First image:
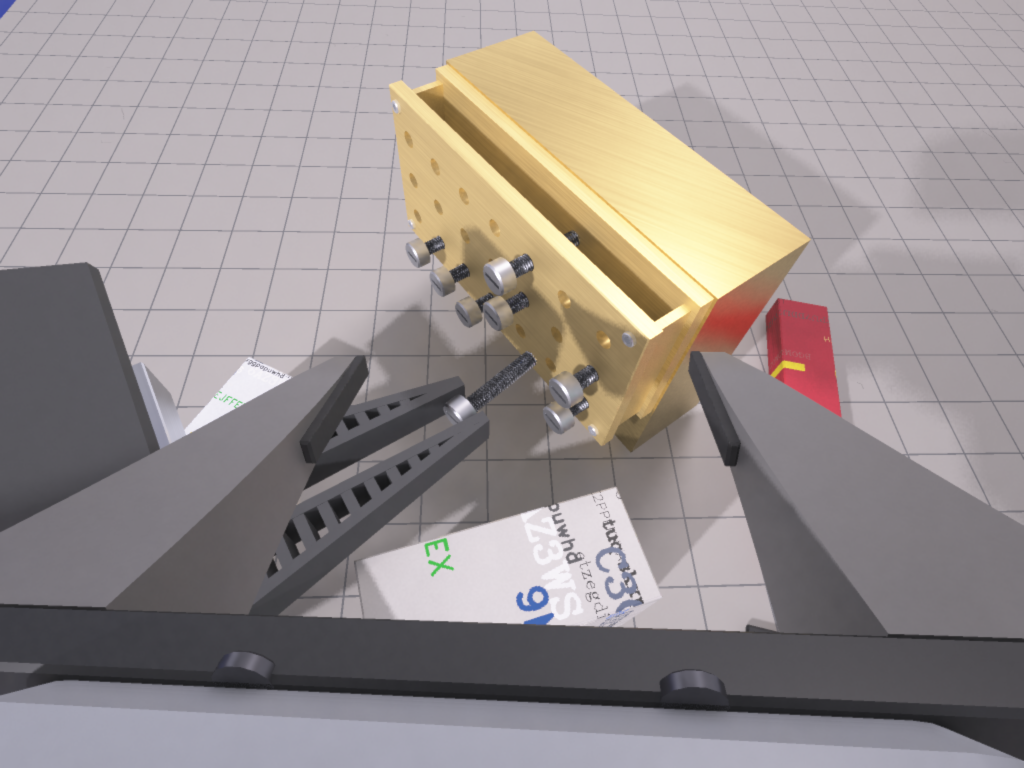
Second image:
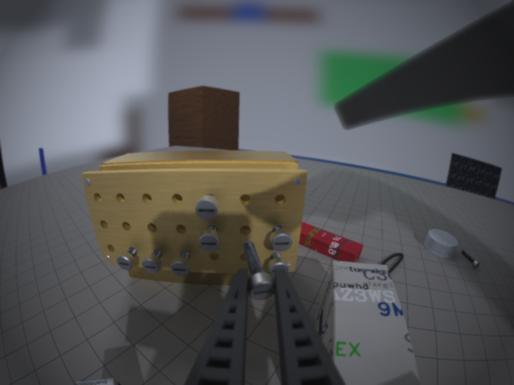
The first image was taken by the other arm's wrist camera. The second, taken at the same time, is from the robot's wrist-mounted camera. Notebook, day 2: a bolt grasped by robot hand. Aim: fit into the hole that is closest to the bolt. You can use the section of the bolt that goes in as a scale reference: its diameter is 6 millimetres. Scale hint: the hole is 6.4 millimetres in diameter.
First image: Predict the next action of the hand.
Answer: Tilt the bolt's rear end 7.0 degrees toward the top of the picture and 3.1 degrees further from the camera, pivoting on its tip. Shift the bolt 2 mm toward the top of the picture and 1 mm nearer to the camera. Then push it straight in.
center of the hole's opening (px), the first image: (556, 334)
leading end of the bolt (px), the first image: (531, 357)
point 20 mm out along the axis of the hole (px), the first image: (510, 361)
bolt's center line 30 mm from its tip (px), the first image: (465, 409)
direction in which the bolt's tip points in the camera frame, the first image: [0.72, -0.58, 0.39]
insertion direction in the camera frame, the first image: [0.80, -0.48, 0.34]
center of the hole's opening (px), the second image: (245, 230)
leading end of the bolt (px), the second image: (248, 245)
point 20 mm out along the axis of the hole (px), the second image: (245, 250)
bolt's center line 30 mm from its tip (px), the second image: (260, 283)
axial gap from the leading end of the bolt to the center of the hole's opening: 12 mm
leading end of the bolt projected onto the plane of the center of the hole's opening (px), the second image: (247, 233)
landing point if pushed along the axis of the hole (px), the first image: (558, 341)
